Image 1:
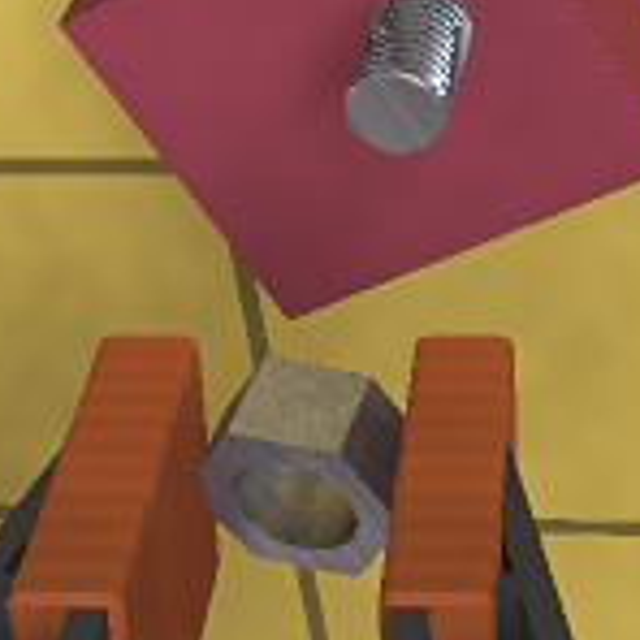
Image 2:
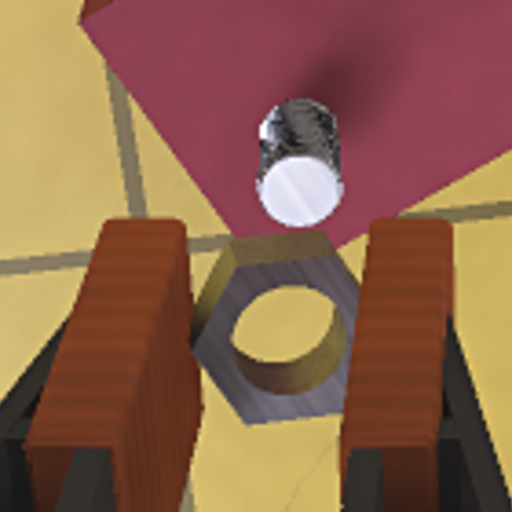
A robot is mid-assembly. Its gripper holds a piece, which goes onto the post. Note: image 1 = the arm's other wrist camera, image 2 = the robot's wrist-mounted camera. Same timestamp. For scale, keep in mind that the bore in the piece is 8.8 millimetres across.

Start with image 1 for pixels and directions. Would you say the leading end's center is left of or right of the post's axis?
right
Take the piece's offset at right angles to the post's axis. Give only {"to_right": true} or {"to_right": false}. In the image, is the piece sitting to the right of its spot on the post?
{"to_right": true}
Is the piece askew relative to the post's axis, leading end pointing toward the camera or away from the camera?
toward
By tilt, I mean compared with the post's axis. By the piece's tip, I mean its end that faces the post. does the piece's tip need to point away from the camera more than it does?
yes
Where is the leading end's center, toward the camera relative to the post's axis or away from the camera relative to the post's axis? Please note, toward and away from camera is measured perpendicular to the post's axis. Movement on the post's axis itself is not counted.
away
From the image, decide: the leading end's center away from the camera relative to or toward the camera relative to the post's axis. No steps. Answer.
away
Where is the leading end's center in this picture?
(329, 427)
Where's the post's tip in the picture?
(394, 114)
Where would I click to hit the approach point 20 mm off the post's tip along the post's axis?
(338, 276)
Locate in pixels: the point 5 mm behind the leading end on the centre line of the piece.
(303, 485)
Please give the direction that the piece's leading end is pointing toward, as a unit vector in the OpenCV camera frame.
[0.25, -0.65, 0.72]
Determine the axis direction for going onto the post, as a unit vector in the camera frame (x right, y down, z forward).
[0.11, -0.55, 0.83]
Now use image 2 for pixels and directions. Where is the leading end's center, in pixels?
(278, 310)
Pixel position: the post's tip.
(299, 191)
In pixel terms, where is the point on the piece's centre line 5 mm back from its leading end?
(286, 332)
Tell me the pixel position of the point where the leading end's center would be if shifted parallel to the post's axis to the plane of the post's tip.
(283, 149)
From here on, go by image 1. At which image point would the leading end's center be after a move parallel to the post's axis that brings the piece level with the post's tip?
(415, 162)
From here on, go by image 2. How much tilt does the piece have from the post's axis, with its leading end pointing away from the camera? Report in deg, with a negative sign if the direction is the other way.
8.8
